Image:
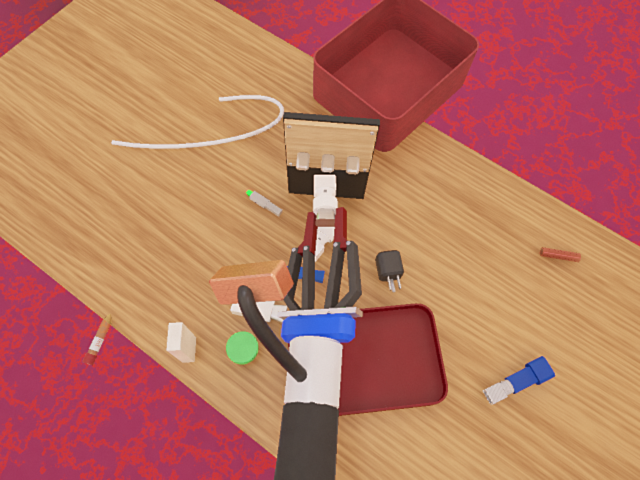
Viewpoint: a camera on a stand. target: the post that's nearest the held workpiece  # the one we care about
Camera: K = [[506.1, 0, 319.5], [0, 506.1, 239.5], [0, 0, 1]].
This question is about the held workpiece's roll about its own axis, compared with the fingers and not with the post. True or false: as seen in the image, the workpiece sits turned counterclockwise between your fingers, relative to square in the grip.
False

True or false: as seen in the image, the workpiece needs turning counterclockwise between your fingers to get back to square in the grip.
True

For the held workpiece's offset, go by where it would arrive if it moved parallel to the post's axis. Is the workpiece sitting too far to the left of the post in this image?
Yes

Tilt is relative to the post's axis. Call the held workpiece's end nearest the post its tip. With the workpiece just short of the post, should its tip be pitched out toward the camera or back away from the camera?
Out toward the camera

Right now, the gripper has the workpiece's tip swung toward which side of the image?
Left
